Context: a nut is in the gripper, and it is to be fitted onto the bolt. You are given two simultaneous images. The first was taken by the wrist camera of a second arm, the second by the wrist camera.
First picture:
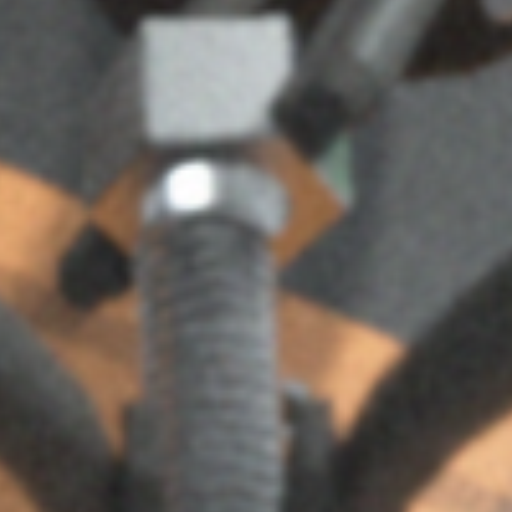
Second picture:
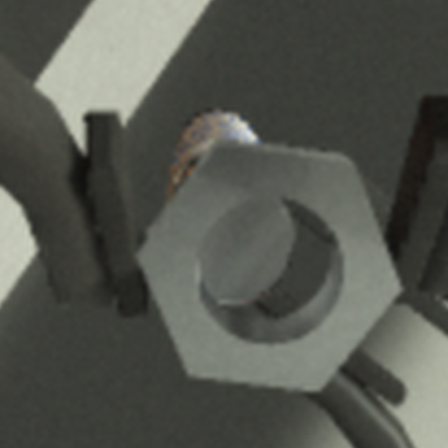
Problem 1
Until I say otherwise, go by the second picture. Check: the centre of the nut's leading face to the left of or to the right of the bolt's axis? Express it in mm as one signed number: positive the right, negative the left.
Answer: 2
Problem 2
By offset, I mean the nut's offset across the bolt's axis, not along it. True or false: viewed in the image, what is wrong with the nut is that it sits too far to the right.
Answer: True
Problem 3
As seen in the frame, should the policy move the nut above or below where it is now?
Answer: Above
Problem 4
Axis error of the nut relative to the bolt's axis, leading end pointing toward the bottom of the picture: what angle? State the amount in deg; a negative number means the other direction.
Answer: 0
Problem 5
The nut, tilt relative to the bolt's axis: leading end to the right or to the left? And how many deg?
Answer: 0°
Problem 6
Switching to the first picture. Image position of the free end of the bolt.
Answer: x=203, y=240
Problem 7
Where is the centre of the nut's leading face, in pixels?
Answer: x=217, y=211
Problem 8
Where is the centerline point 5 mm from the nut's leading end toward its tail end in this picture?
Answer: x=214, y=147
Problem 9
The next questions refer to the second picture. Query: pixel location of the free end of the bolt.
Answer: x=231, y=242
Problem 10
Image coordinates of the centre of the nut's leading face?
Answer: x=264, y=253
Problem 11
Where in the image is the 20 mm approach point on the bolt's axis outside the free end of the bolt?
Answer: x=238, y=289
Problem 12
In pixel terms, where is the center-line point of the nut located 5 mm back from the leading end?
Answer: x=267, y=264
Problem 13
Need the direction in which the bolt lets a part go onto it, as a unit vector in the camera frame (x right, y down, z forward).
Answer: [-0.03, -0.29, 0.96]
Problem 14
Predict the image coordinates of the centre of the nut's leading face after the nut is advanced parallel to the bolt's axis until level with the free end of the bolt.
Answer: x=263, y=252
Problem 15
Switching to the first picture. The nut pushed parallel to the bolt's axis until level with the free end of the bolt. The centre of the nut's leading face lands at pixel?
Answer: x=217, y=220
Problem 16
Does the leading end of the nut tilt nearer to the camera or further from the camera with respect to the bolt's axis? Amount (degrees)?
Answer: 0°
